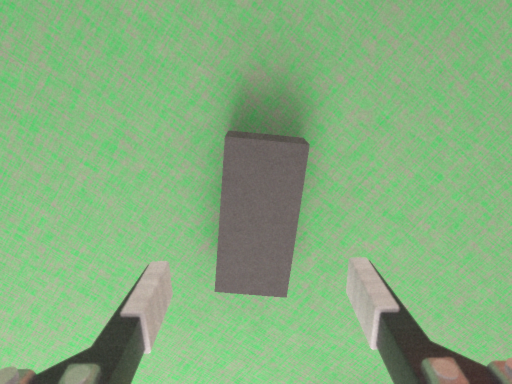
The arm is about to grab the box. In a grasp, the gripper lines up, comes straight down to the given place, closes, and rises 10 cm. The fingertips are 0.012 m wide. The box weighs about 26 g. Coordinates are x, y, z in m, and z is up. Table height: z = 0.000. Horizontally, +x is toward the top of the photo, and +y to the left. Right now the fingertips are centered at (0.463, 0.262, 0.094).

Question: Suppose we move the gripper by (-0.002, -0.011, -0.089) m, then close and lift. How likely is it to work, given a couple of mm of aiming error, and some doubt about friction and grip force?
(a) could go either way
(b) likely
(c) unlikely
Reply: a

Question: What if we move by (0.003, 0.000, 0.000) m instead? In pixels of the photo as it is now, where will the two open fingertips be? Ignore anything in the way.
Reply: (170, 270) and (347, 267)

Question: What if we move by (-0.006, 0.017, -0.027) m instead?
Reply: (148, 254) and (289, 252)

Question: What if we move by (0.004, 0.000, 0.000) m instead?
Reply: (170, 268) and (347, 265)

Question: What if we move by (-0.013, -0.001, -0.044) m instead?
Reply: (197, 250) and (321, 248)

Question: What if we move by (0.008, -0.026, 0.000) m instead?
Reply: (243, 257) and (423, 253)

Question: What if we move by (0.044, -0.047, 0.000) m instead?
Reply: (310, 154) and (511, 150)
